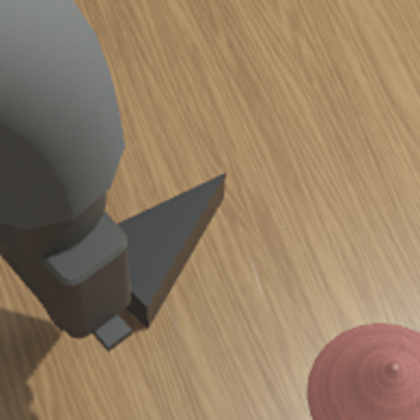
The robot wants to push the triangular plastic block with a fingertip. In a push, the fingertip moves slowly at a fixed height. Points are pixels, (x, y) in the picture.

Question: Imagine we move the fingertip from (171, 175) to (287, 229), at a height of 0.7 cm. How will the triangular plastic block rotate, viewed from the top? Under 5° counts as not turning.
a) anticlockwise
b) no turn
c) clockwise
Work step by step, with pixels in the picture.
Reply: In the picture, it goes mostly right.
The center of mass is at (151, 251). Projected to the push's height, it's at (151, 258).
The push's line passes above the center of mass.
Pushing right, above the center of mass, turns it clockwise.
Answer: c
